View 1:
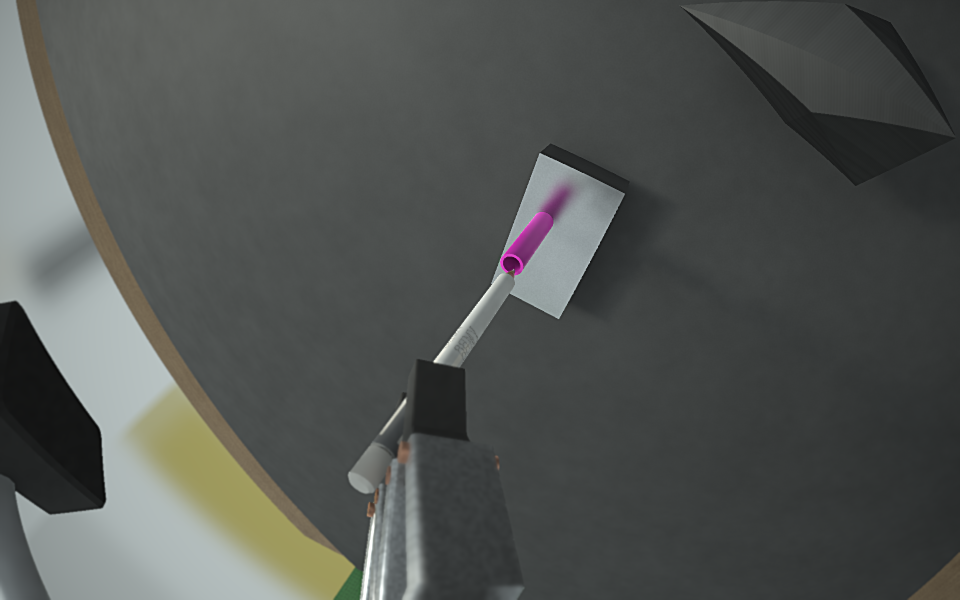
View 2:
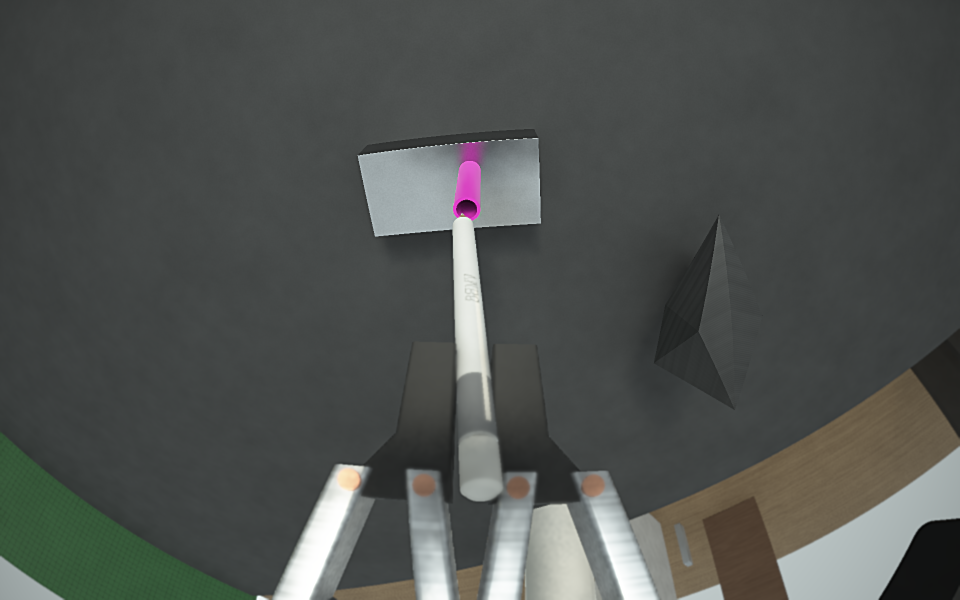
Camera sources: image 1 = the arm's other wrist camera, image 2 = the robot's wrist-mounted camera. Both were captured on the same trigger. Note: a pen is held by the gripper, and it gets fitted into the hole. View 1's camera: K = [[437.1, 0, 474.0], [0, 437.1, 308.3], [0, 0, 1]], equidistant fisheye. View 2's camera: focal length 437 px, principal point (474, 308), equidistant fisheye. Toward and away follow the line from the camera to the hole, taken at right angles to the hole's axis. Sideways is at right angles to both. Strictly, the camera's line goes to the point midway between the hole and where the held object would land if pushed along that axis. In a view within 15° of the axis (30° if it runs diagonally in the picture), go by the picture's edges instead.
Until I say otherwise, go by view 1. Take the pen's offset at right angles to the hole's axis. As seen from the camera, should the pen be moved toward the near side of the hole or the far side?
near
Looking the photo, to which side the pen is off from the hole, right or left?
Right
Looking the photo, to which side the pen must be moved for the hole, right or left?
Left
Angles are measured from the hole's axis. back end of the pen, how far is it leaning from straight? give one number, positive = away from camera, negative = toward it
-4°
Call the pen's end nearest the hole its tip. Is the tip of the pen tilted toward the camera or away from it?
away
